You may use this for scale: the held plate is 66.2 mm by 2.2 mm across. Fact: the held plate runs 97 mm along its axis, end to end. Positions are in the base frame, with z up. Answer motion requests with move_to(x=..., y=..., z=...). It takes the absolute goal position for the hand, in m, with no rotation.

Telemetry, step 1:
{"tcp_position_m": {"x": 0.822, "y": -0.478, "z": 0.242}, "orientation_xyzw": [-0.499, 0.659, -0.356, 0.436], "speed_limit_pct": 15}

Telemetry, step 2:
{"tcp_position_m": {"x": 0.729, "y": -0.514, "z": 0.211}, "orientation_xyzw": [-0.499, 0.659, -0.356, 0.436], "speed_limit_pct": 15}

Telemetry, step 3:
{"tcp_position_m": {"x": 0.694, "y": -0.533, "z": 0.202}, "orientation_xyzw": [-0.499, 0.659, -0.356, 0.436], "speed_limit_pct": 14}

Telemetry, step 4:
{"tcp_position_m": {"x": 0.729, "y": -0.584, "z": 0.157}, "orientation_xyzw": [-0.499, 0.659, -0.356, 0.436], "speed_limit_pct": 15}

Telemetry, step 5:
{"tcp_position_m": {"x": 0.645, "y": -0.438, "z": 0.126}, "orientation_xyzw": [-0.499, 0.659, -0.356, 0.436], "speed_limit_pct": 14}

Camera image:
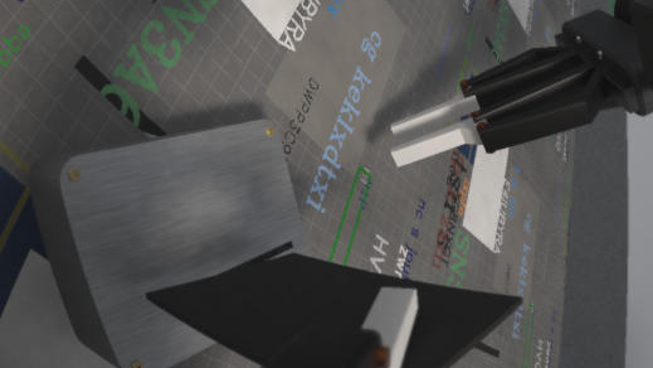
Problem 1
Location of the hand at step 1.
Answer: {"x": 0.822, "y": -0.478, "z": 0.242}
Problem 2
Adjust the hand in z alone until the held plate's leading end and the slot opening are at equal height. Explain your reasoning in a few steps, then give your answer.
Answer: Now at {"x": 0.645, "y": -0.438, "z": 0.126}
Move by {"x": 0.000, "y": 0.000, "z": -0.008}
x: 0.645 + 0.000 = 0.645
y: -0.438 + 0.000 = -0.438
z: 0.126 - 0.008 = 0.118
So: move_to(x=0.645, y=-0.438, z=0.118)
